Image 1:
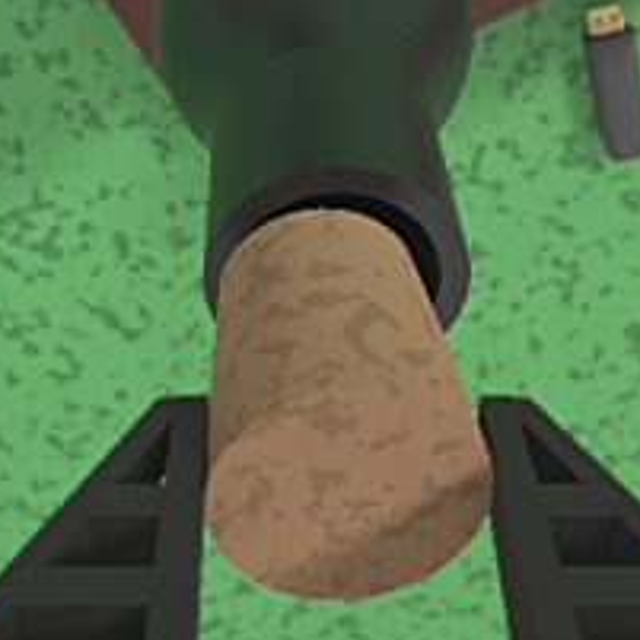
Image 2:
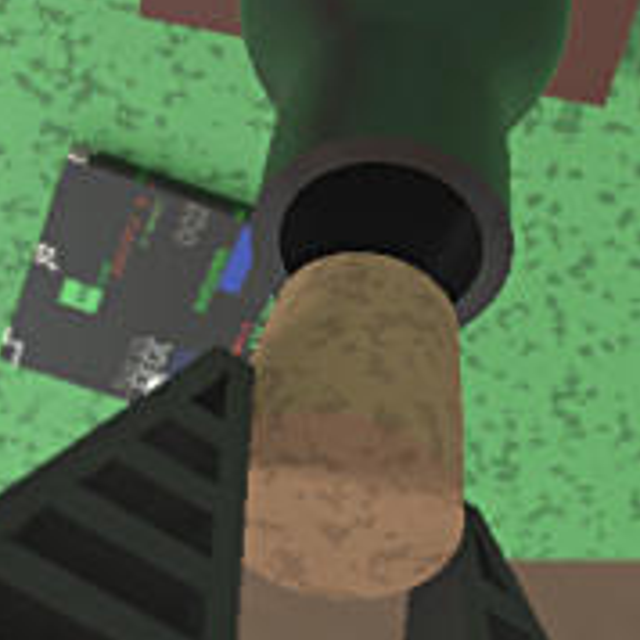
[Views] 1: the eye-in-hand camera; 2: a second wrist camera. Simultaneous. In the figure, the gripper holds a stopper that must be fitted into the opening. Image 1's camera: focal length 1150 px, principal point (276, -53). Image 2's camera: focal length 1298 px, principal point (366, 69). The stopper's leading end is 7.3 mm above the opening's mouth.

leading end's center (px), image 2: (365, 328)
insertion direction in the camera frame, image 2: [0.07, -0.51, 0.86]
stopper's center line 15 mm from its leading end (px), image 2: (347, 430)
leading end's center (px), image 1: (318, 290)
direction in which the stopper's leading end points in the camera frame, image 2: [0.12, -0.47, 0.87]
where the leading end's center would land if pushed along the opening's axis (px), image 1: (314, 243)
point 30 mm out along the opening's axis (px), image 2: (360, 457)
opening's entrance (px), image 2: (380, 246)
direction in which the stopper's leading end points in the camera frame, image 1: [-0.07, -0.40, 0.91]

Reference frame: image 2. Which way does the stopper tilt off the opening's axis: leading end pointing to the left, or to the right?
right

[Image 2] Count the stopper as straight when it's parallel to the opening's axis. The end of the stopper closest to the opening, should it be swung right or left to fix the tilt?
It should be swung left.
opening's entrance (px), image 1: (336, 279)

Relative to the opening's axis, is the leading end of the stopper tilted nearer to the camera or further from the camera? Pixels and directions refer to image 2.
further
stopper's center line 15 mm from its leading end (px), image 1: (335, 405)

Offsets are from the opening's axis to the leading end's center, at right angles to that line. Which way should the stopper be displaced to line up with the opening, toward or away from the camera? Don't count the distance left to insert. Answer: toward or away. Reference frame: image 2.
toward

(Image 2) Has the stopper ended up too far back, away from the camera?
Yes
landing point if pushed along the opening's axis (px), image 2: (370, 283)

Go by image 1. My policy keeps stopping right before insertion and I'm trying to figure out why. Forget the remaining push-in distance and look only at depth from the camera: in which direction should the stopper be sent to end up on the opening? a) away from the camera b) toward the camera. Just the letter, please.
a

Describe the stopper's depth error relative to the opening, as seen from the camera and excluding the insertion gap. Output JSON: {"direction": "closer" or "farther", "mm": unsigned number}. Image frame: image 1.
{"direction": "closer", "mm": 4.9}
